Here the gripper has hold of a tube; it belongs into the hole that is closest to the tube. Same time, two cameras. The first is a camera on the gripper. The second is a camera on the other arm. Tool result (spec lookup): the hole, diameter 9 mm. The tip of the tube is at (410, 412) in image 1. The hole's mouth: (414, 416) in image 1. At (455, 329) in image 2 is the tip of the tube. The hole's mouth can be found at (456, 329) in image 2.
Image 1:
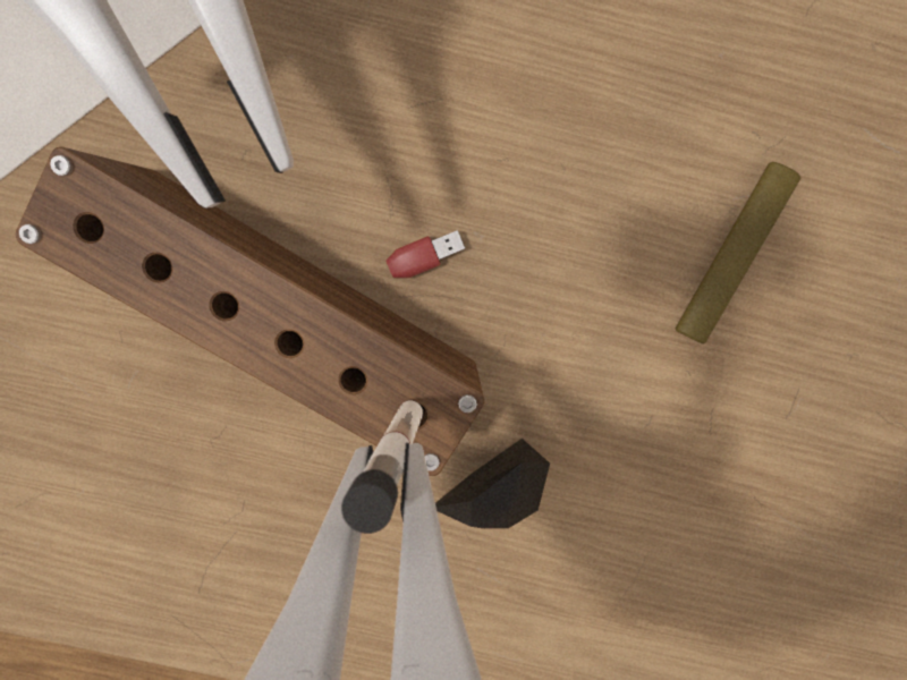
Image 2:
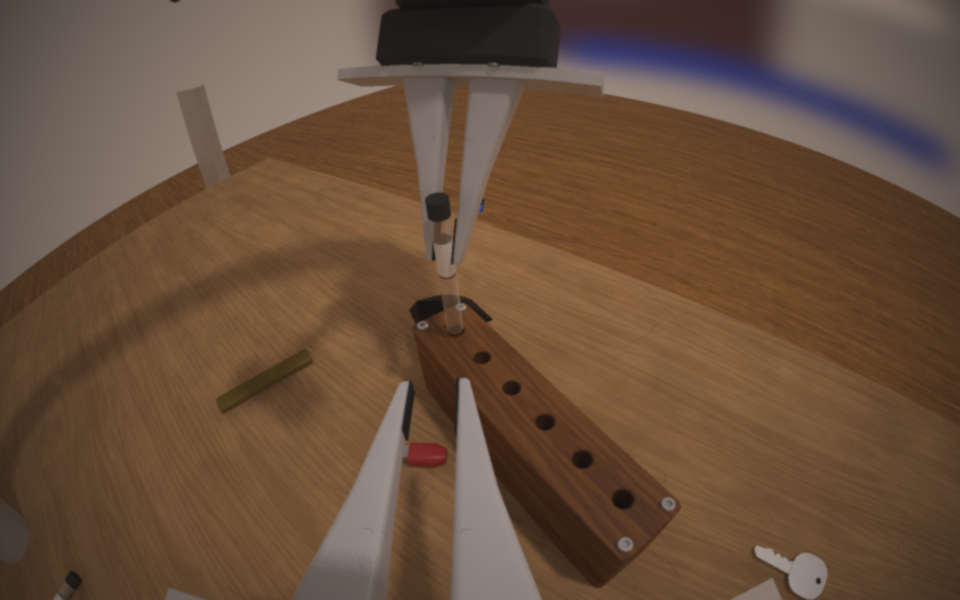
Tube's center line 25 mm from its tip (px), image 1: (402, 431)
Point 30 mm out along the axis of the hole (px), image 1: (409, 447)
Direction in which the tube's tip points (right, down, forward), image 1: [0.04, -0.10, 0.99]
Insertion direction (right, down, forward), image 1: [0.00, -0.18, 0.98]
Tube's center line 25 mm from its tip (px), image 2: (450, 296)
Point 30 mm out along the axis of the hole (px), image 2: (450, 287)
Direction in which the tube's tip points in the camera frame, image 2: [0.05, 0.71, 0.70]
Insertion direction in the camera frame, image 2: [0.06, 0.77, 0.64]
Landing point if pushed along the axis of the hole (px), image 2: (455, 333)
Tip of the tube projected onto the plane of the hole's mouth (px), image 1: (411, 409)

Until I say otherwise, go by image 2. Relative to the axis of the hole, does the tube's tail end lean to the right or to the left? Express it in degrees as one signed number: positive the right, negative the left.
-1

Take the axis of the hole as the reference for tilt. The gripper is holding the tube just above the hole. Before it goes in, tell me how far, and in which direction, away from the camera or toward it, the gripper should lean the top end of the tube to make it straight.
5 degrees, away from the camera

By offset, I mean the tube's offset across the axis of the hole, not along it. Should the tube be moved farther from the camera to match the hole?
Yes

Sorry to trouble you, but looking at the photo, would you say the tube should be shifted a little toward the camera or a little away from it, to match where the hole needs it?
away
